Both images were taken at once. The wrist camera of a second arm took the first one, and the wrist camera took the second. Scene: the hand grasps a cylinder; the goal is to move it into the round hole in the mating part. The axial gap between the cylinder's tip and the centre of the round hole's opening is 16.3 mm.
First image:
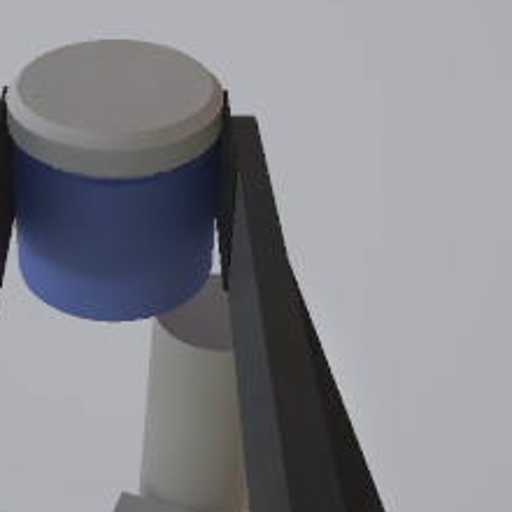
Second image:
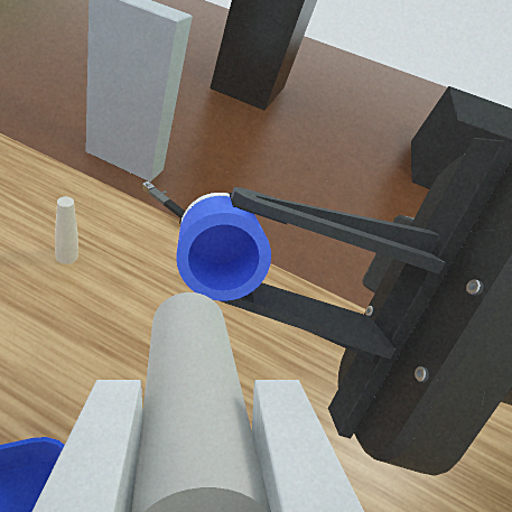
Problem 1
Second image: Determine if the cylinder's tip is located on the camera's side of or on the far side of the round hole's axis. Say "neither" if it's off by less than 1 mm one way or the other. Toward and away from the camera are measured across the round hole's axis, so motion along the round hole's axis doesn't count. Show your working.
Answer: The second image: tip at (188, 325), round hole at (223, 258)
The first image: tip at (214, 309), round hole at (115, 255)
Let g be the gap along the axis, d the offset away from the second image's camera, and s the offset to the right in the second image
s ≈ -11.6 mm
In the second image it looks 17.0 mm out along the axis: 0.39 g + 0.92 d + 0.12 s = 17.0
In the first image it looks 9.3 mm out along the axis: 0.78 g + 0.25 d + 0.58 s = 9.3
Solving: g = 16.4 mm, d = 13.1 mm
=> far side

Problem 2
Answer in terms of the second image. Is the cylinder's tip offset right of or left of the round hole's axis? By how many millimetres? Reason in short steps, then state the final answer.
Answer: Tip at (188, 325), round hole at (223, 258)
Gap along the axis ≈ 16.3 mm
Pushed straight in, it lands at (189, 297)
Its miss has a component of 36.0 px left
Scale that way ≈ 3.11 px/mm
Offset = 36.0 / 3.11 = 11.6 mm
=> 11.6 mm left

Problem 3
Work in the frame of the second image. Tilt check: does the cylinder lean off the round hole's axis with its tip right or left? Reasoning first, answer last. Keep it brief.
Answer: Tip at (188, 325)
50 mm back along its center line: (199, 491)
If it were straight, that would be at (181, 498)
The difference has a component of 18.2 px right
At about 6.31 px/mm, that's 18.2 / 6.31 = 2.9 mm
Its rear end leans asin(2.9 / 50) = 3° that way, so its tip points left
=> left

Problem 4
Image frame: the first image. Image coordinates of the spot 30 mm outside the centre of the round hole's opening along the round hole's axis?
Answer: (116, 391)

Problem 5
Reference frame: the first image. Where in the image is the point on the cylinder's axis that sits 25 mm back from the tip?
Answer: (200, 415)

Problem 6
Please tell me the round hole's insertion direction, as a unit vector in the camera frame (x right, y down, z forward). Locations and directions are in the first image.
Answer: [0.01, -0.84, -0.55]

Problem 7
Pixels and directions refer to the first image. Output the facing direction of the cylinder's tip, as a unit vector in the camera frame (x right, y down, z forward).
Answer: [0.06, -0.86, -0.51]

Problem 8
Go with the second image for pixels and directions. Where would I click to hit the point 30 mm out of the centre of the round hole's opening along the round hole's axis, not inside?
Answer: (232, 306)

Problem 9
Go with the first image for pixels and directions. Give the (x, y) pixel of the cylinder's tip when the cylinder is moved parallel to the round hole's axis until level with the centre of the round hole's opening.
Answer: (219, 233)
